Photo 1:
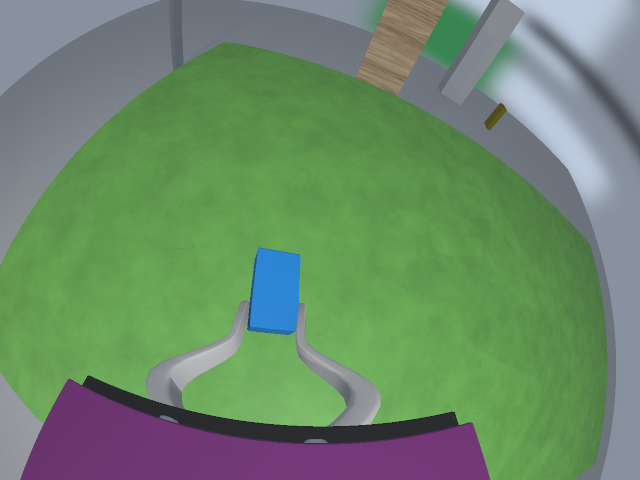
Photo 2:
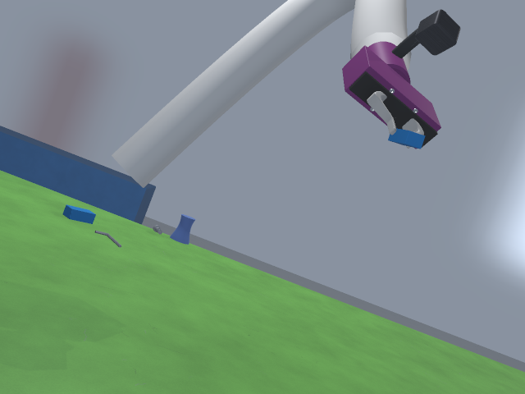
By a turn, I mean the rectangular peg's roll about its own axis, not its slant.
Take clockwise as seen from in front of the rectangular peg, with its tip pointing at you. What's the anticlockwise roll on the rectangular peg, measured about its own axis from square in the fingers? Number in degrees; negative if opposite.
19
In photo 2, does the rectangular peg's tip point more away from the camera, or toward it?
Toward
